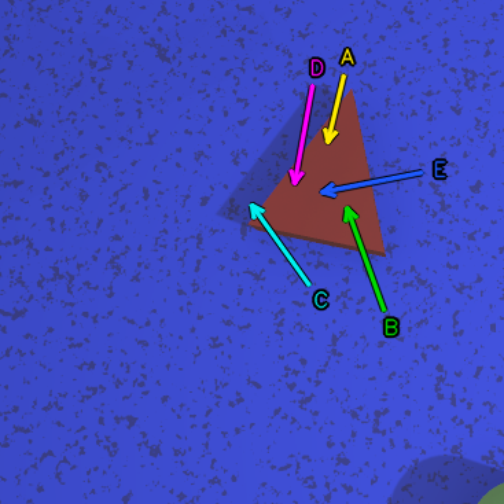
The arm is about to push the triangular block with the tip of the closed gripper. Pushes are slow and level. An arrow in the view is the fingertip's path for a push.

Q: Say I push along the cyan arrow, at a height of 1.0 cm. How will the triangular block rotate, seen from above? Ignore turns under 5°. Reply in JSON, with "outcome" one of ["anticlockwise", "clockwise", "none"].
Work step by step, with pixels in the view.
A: The push goes from [308, 284] to [252, 205].
In the view, it goes mostly up.
The center of mass is at [330, 191].
The push's line passes left of the center of mass.
Pushing up, left of the center of mass, turns it clockwise.
Answer: {"outcome": "clockwise"}
